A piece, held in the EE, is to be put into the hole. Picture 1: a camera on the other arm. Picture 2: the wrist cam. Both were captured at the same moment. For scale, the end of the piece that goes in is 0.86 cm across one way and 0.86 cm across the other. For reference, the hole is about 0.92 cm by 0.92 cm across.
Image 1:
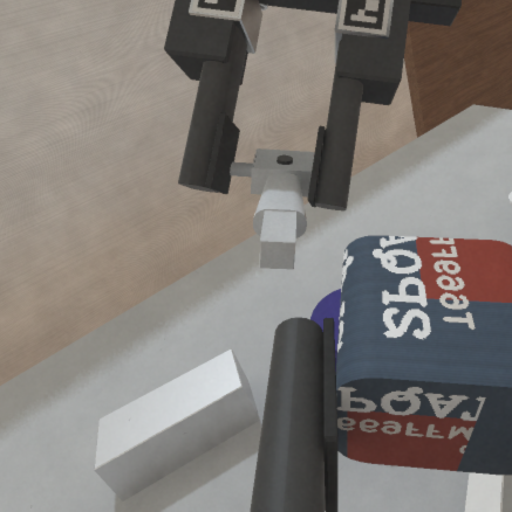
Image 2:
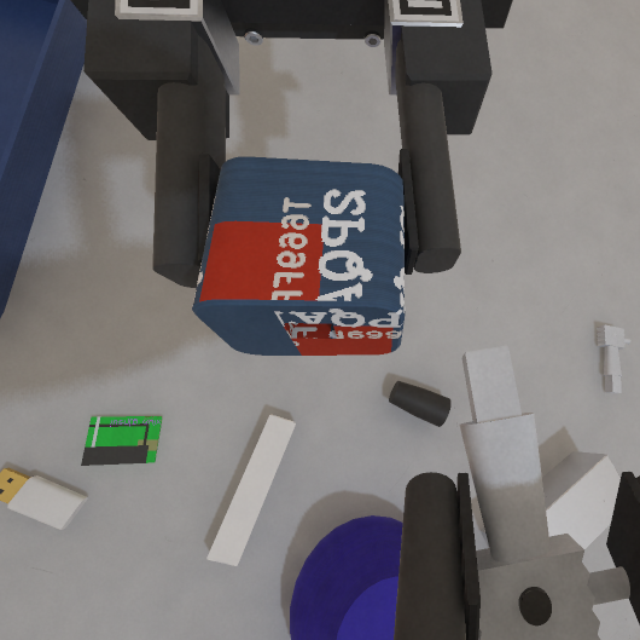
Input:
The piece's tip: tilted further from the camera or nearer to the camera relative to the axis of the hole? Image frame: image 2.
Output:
Nearer

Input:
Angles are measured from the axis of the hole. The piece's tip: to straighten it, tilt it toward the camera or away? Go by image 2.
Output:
Away, by 9°.

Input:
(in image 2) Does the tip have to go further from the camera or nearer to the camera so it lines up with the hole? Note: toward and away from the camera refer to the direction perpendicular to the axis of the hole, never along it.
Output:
Nearer

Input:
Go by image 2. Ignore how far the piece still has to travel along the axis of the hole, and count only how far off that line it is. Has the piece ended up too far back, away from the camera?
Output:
Yes

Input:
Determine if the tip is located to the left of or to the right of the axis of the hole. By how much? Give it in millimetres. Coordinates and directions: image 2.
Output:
Right, 34.9 mm
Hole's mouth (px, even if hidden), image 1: (423, 278)
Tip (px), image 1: (277, 255)
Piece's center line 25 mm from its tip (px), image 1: (281, 203)
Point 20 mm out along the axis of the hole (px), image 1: (414, 219)
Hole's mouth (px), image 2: (311, 331)
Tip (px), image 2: (483, 350)
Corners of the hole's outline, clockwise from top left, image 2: (282, 323), (332, 323), (337, 338), (292, 338)
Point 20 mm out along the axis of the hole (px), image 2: (302, 435)
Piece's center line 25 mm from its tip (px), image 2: (507, 479)
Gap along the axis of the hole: 4.3 mm
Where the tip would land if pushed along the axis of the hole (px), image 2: (482, 330)
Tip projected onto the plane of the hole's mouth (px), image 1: (273, 269)

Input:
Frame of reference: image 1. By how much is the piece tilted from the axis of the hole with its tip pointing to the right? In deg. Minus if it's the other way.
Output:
8

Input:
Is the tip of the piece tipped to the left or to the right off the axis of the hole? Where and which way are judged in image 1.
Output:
Right

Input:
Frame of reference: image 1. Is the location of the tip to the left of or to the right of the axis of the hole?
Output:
Left
